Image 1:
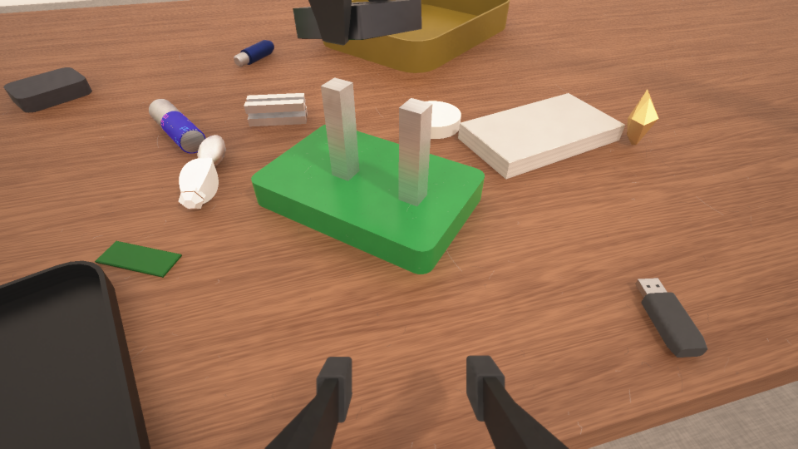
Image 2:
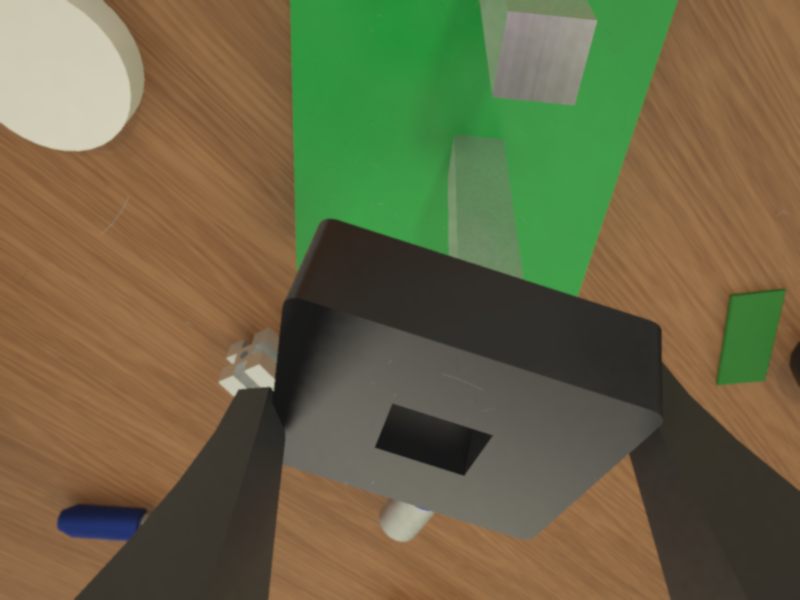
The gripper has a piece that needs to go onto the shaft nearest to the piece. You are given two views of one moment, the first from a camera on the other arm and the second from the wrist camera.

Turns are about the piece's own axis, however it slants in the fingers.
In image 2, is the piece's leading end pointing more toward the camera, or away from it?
away
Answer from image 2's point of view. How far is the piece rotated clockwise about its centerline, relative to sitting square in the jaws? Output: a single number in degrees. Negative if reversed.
18
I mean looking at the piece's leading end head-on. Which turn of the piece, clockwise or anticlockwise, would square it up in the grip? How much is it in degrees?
18° clockwise
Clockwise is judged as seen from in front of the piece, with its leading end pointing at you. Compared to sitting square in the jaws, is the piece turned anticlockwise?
yes
